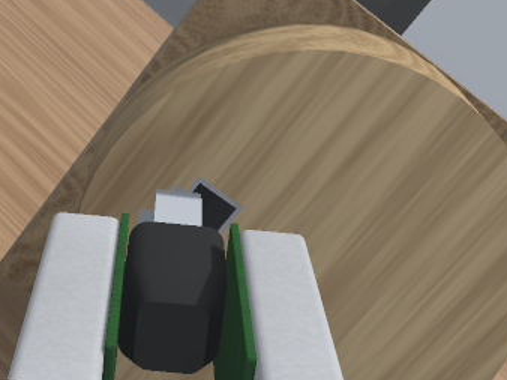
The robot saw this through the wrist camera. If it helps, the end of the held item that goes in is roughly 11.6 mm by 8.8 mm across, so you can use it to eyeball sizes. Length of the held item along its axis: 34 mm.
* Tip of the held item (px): x=175, y=226
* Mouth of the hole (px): x=194, y=224
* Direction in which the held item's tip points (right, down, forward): [0.02, -0.40, 0.92]
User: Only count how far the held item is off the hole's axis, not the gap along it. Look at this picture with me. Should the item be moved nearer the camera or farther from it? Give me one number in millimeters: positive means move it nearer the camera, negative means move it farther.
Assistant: -2 mm
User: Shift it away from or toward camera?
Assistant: Away
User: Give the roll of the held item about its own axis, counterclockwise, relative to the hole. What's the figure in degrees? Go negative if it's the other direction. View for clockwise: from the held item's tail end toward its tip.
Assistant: 31
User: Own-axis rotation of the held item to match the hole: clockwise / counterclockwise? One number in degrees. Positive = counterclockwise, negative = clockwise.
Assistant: -31
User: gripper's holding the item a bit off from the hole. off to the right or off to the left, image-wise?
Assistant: to the left
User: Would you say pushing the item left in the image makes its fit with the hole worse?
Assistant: Yes
